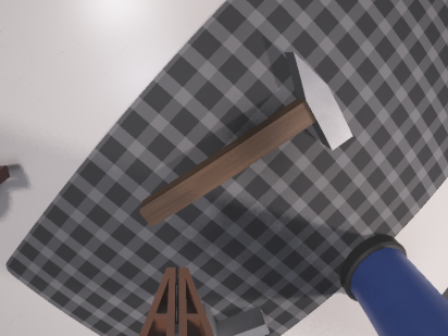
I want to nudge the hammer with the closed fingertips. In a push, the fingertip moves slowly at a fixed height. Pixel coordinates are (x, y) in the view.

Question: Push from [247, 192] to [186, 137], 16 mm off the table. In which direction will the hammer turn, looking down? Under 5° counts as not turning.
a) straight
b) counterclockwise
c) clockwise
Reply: c
